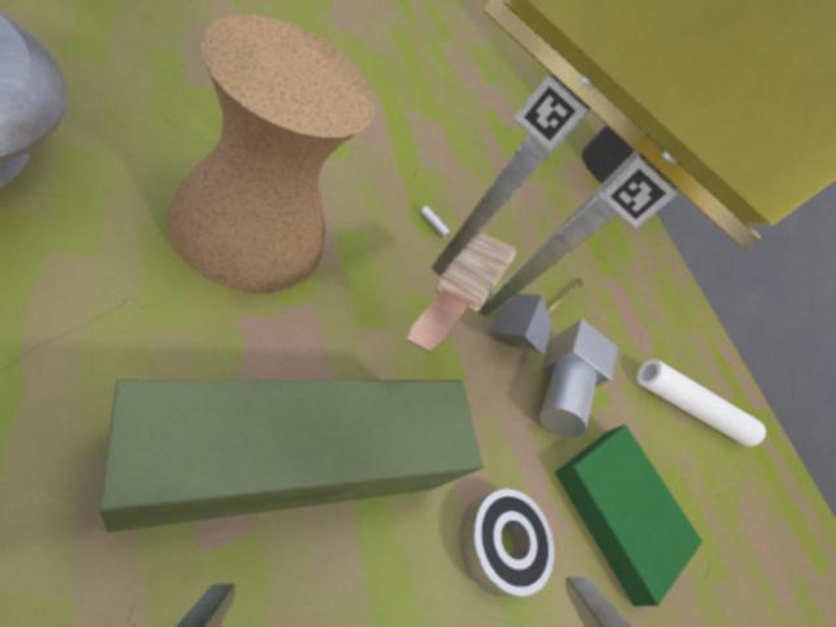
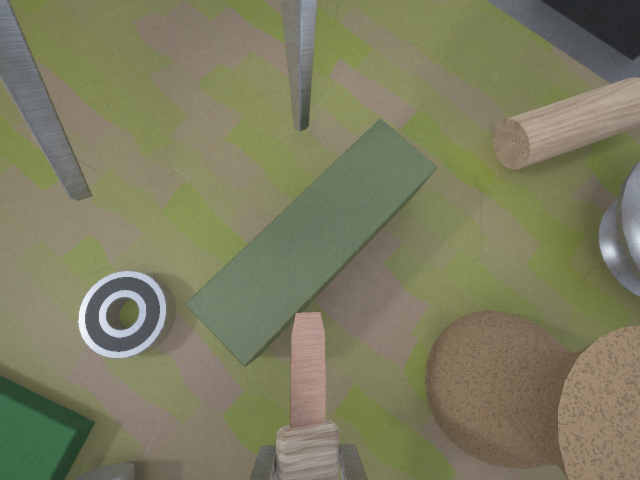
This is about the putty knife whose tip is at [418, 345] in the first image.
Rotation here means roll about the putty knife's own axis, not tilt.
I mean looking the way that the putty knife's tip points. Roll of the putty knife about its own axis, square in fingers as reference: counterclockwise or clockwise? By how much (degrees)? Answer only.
18.6 deg clockwise

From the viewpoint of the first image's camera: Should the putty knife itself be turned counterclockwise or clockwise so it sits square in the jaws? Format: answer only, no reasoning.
Clockwise

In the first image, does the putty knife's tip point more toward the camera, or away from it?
Toward

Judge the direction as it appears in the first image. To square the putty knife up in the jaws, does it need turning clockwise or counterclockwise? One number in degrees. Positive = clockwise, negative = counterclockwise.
18.6
